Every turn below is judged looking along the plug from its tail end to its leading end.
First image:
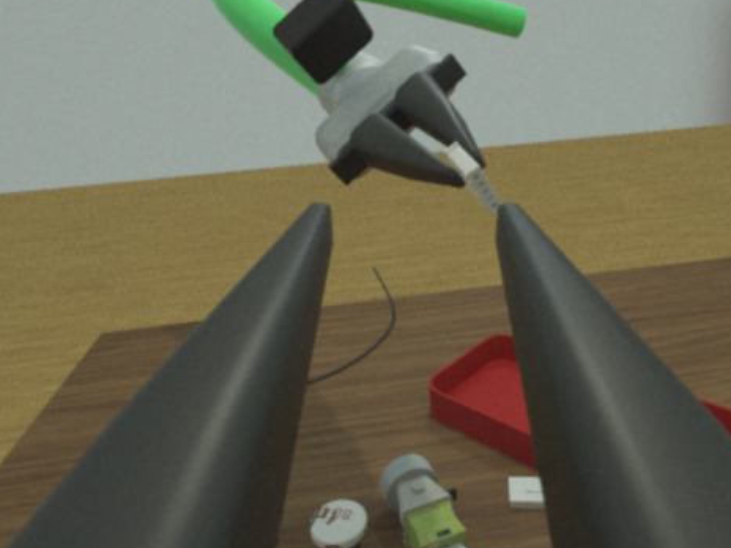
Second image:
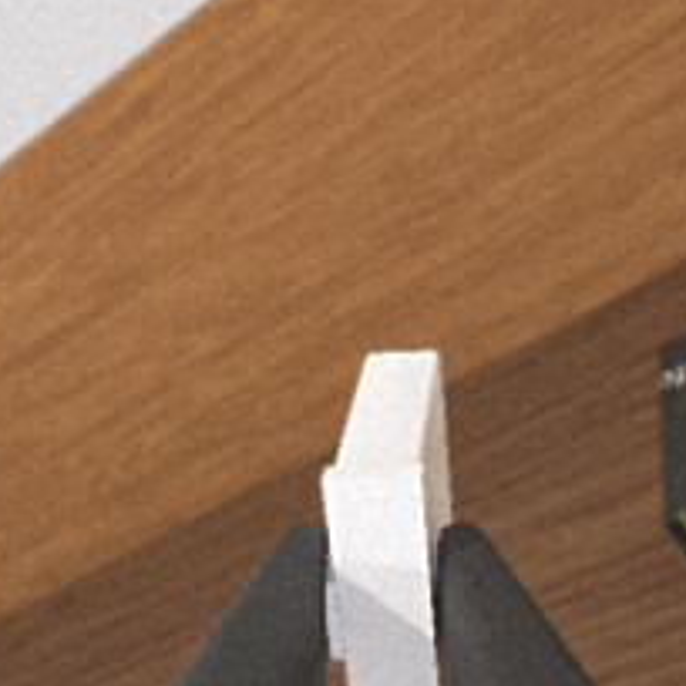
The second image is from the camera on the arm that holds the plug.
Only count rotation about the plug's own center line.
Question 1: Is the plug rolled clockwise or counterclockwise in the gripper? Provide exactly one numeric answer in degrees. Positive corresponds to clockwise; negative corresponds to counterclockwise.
-5.1
